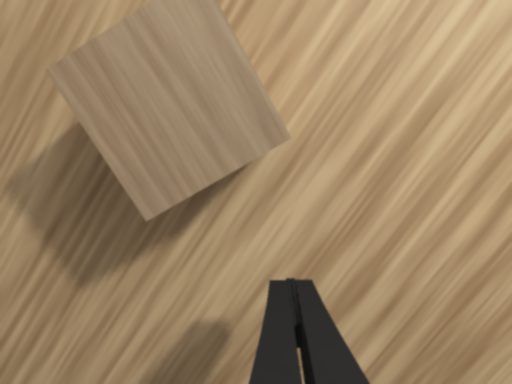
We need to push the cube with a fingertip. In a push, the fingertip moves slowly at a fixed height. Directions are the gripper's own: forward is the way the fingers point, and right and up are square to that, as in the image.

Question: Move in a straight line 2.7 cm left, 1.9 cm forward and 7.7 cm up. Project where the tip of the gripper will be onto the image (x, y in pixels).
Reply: (218, 94)

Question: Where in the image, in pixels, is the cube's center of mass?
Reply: (188, 108)

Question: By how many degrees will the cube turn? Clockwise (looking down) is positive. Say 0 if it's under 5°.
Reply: -24
